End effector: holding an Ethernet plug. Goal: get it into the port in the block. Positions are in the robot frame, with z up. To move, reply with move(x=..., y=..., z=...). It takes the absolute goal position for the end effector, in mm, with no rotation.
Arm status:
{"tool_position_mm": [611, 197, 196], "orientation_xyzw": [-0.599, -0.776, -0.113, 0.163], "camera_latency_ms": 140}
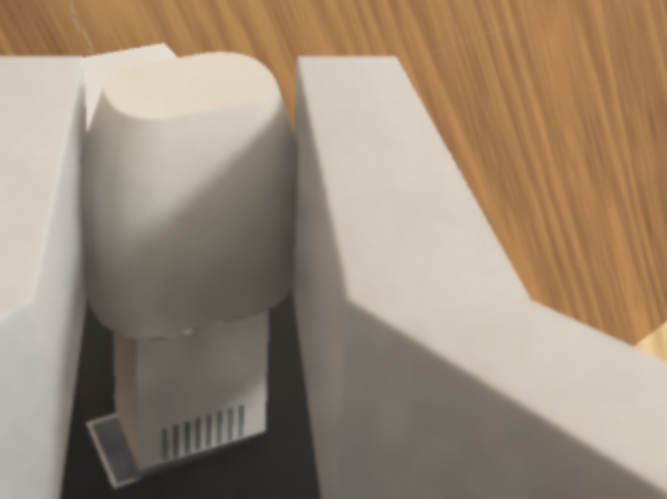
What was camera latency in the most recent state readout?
140 ms
